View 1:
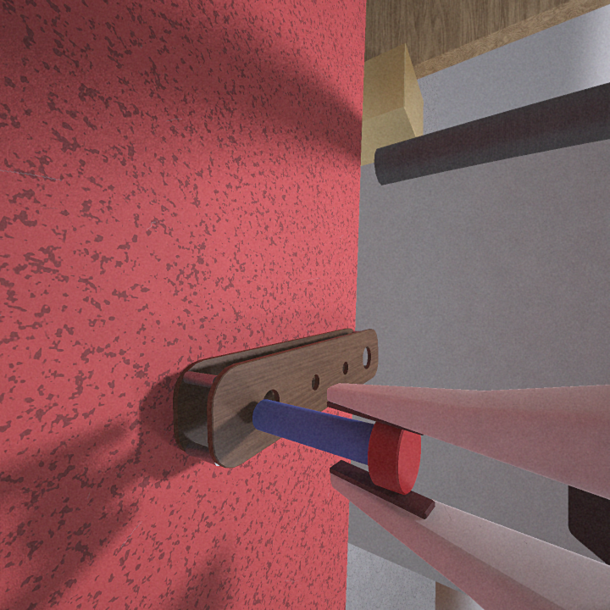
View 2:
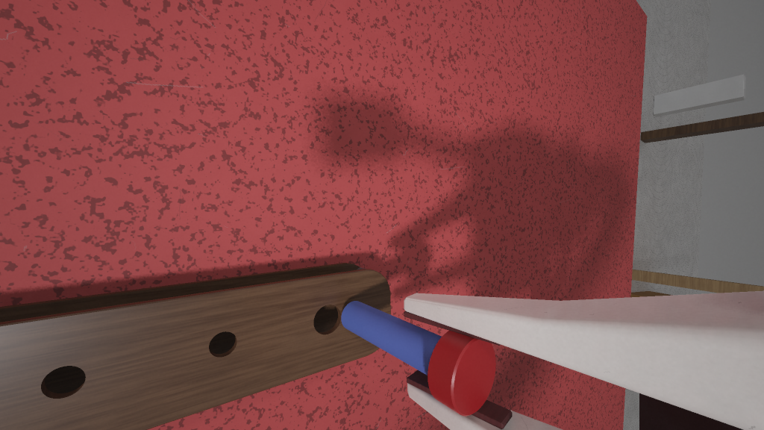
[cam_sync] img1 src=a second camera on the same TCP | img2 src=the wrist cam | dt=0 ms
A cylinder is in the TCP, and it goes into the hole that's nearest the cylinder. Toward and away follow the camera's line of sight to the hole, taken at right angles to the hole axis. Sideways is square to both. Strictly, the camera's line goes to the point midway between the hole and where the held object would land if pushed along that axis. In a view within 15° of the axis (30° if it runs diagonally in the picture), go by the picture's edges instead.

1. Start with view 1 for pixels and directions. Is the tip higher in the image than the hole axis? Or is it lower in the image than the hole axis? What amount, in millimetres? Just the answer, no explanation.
Lower, 5.1 mm
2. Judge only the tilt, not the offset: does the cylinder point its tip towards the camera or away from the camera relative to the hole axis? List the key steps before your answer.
If it were straight, the cylinder would be seen about 52° from end-on
It's seen about 48° from end-on
Its back end leans 52 - 48 = 4° towards the camera, so its tip points away from the camera
Final answer: Away
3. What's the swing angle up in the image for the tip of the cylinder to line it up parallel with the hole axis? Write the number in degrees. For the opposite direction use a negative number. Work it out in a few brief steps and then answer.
Tip at (263, 414)
50 mm back along its center line: (373, 444)
If it were straight, that would be at (378, 441)
The difference has a component of 4.1 px down in the image
At about 3.29 px/mm, that's 4.1 / 3.29 = 1.2 mm
Its back end leans asin(1.2 / 50) = 1° that way, so its tip points up in the image
Final answer: -1
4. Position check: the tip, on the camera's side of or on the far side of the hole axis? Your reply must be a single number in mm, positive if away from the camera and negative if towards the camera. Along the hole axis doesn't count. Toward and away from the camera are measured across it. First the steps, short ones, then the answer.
View 1: tip at (263, 414), hole at (271, 403)
View 2: tip at (353, 315), hole at (327, 319)
Let g be the gap along the axis, d the offset away from view 1's camera, and s the offset downward in view 1
s ≈ 5.1 mm
In view 1 it looks -2.2 mm out along the axis: 0.8 g + 0.6 d - 0.01 s = -2.2
In view 2 it looks 8.2 mm out along the axis: 0.51 g - 0.82 d - 0.26 s = 8.2
Solving: g = 4.1 mm, d = -9.1 mm
Final answer: -9.1
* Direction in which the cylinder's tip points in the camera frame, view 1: [-0.79, 0.02, 0.61]
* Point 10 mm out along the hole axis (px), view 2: (338, 326)
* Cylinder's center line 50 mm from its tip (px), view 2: (443, 359)
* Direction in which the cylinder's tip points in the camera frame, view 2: [-0.63, -0.02, 0.77]
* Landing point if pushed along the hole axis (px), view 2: (349, 312)
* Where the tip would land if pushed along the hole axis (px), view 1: (256, 412)
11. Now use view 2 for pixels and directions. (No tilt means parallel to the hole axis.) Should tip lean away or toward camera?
away
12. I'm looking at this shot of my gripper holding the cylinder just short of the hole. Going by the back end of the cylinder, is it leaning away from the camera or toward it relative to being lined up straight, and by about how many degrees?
Away from the camera, 4°
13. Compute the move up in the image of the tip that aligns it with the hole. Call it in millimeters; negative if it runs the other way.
-7.2
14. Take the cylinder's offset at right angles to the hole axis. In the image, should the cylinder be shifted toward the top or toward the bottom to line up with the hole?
Toward the bottom
